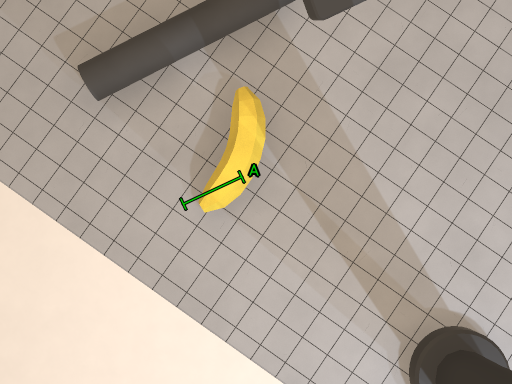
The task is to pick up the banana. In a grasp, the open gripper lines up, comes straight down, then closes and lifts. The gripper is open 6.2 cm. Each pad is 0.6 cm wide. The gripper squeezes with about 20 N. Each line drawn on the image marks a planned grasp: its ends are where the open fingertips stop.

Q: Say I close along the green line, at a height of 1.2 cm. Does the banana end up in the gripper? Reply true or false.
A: false
